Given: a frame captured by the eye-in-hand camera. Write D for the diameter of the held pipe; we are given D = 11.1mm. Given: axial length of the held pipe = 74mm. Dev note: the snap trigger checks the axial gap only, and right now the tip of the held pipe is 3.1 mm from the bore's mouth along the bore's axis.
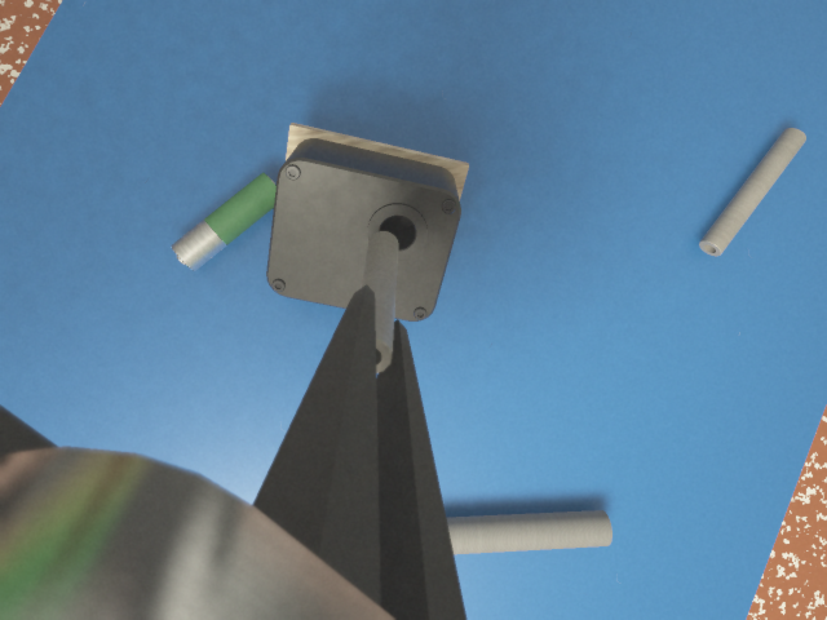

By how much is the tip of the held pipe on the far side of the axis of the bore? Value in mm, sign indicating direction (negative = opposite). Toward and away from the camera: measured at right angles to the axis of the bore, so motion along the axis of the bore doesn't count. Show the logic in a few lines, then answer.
Tip at (383,245), bore at (397,233)
Gap along the axis ≈ 3.1 mm
Pushed straight in, it lands at (383,242)
Its miss has a component of 9.9 px further from the camera
Scale that way ≈ 2.53 px/mm
Offset = 9.9 / 2.53 = 3.9 mm
=> 3.9
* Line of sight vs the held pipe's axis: 23°
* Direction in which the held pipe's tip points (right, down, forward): [0.00, -0.48, 0.88]
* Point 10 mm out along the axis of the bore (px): (396,243)
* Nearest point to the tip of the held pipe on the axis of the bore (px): (397,236)
